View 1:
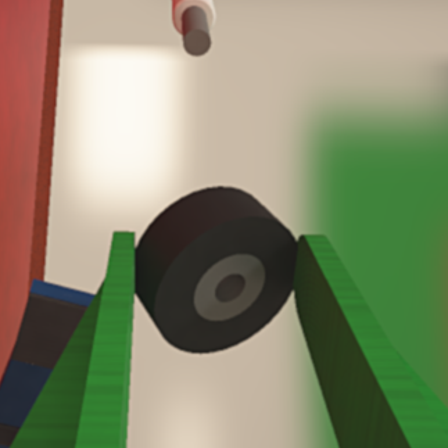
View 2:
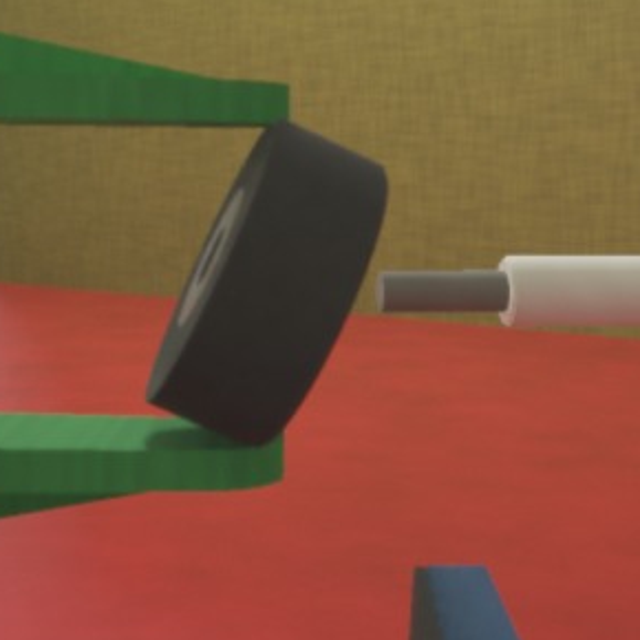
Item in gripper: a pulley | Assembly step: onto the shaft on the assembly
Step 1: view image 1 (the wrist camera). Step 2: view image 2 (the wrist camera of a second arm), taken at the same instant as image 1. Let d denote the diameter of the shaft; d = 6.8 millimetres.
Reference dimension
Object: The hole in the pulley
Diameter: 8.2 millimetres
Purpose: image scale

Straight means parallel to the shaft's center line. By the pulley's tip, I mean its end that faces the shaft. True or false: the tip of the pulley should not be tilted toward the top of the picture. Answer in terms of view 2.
False

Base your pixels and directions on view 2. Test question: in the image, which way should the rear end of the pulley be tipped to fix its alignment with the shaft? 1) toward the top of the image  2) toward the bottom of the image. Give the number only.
2

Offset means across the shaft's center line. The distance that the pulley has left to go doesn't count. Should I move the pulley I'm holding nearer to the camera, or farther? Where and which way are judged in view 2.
I should move it farther.

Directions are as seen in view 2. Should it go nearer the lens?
No

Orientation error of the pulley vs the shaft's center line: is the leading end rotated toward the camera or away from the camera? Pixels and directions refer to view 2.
Away
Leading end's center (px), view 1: [200, 252]
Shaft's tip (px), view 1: [197, 43]
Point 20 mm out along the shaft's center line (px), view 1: [200, 72]
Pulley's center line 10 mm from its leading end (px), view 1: [219, 275]
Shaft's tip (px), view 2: [380, 291]
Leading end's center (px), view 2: [320, 306]
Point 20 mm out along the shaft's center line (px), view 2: [258, 292]
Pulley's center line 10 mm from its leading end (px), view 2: [247, 273]
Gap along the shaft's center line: 17 mm
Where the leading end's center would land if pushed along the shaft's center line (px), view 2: [449, 306]
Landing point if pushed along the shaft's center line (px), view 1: [198, 217]

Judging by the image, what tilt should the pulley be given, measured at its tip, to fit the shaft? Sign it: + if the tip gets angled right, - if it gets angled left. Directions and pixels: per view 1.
24°

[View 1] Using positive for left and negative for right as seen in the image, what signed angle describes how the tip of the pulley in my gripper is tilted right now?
24°

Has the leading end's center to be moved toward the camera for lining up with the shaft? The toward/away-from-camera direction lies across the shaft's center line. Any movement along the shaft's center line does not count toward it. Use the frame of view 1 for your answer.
Yes

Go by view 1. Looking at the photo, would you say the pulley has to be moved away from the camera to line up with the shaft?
No
